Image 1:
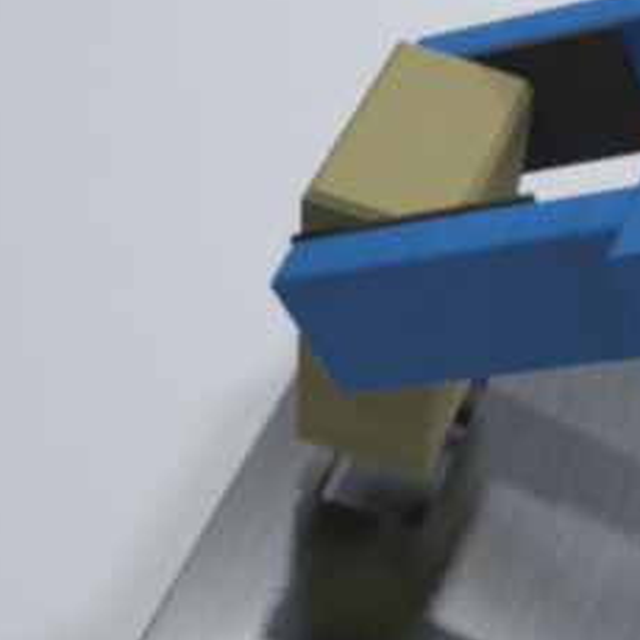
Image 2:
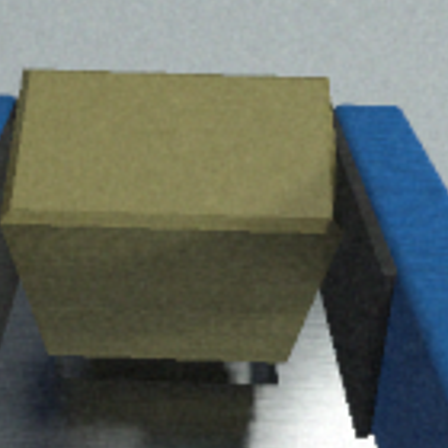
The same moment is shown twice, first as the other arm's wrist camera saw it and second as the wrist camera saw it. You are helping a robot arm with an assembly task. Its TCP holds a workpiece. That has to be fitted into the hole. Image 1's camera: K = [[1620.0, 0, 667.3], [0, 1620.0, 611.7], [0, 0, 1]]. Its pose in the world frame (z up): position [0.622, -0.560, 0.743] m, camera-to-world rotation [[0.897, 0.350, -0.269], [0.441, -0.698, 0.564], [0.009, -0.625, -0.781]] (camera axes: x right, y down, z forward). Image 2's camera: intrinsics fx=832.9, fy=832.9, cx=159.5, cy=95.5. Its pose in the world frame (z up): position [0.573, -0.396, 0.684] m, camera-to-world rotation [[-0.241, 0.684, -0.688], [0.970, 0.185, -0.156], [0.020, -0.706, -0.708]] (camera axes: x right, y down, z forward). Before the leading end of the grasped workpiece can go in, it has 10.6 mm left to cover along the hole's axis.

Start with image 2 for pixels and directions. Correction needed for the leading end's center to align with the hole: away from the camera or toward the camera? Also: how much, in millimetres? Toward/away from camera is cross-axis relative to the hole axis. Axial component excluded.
0.0 mm
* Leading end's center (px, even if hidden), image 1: x=401, y=383
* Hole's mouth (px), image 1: x=397, y=427
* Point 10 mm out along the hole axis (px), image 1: x=401, y=385
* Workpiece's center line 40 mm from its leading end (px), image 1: x=419, y=186
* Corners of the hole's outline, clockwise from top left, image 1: x=376, y=334, x=492, y=372, x=419, y=529, x=293, y=488
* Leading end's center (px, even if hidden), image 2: x=168, y=297
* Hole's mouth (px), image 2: x=167, y=319
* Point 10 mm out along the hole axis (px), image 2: x=169, y=299
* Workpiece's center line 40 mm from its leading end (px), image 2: x=172, y=180
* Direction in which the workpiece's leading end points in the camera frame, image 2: [0.00, 0.56, 0.83]
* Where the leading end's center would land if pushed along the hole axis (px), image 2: x=167, y=319
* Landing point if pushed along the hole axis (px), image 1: x=397, y=427
